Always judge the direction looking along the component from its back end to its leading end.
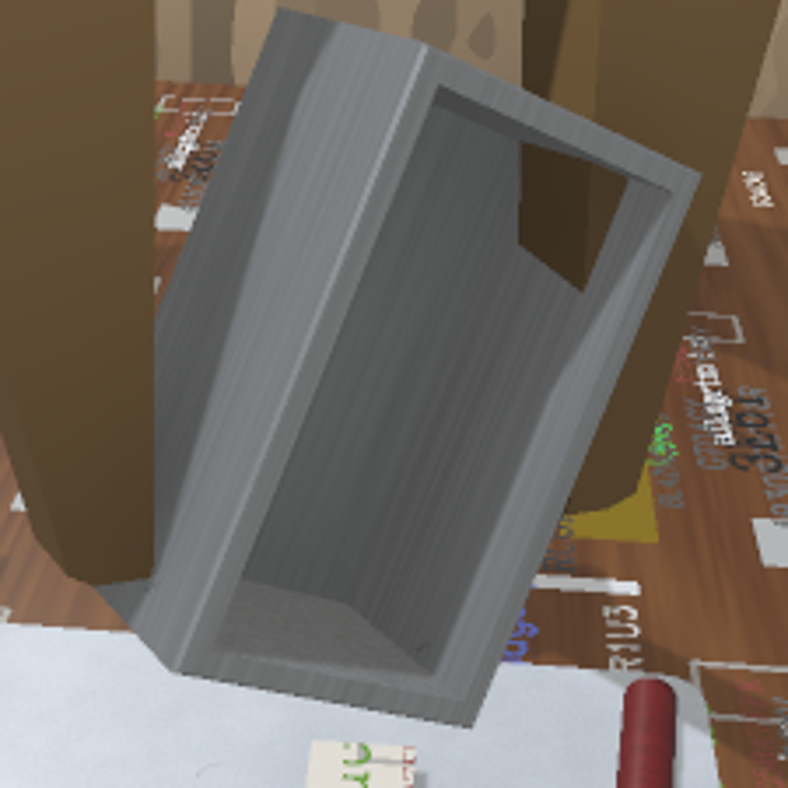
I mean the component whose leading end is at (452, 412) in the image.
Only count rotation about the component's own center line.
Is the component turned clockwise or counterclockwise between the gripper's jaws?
Counterclockwise
